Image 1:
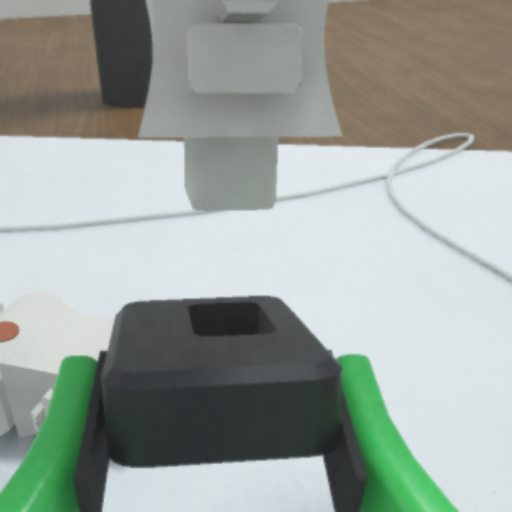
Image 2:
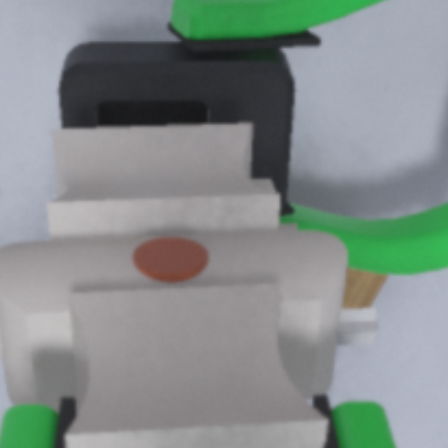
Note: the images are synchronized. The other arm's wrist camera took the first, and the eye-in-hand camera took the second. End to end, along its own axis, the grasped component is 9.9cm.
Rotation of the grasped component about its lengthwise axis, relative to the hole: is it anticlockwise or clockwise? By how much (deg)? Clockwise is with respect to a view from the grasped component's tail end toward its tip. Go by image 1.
0 deg
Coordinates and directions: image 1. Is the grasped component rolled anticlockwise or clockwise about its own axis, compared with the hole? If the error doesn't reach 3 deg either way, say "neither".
neither
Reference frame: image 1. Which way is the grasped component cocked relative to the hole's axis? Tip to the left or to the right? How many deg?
1 deg left
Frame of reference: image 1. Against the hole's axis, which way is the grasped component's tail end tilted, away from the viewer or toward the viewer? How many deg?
4 deg toward
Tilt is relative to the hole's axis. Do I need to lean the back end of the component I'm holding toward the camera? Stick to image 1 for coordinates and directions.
No.
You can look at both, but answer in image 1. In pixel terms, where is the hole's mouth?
(228, 317)
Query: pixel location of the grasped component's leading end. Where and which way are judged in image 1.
(226, 200)
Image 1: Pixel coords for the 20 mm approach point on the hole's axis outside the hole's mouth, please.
(227, 220)
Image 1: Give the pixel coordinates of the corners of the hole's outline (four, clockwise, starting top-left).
(186, 304), (256, 301), (279, 333), (194, 337)
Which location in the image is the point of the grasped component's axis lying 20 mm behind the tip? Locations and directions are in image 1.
(227, 91)
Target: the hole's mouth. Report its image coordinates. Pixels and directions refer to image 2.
(152, 134)
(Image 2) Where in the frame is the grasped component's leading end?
(150, 179)
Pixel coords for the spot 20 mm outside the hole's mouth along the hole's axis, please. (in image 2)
(151, 171)
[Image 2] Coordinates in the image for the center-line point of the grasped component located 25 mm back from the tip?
(158, 233)
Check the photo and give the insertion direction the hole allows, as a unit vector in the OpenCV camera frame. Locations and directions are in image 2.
[-0.03, -0.63, 0.78]
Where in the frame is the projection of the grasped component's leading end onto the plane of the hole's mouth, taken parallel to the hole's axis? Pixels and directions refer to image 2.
(151, 134)
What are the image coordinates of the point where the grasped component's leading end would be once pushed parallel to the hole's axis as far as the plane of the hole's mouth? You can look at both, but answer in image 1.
(228, 317)
